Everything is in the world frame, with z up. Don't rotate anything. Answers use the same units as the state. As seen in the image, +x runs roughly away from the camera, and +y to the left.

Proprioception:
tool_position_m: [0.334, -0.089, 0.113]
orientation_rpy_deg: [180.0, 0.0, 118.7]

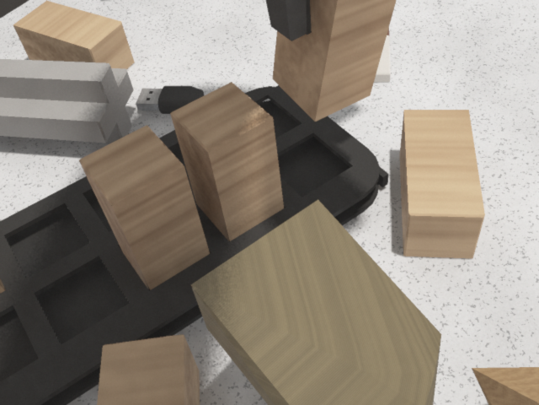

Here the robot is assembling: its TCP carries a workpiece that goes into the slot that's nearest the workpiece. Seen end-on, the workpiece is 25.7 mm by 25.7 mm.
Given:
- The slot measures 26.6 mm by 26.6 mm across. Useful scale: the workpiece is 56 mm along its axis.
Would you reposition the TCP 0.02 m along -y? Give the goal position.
[0.334, -0.109, 0.113]

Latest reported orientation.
[180.0, 0.0, 118.7]

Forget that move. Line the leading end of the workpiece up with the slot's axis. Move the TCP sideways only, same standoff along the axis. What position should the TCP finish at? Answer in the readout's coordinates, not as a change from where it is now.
[0.336, -0.083, 0.113]
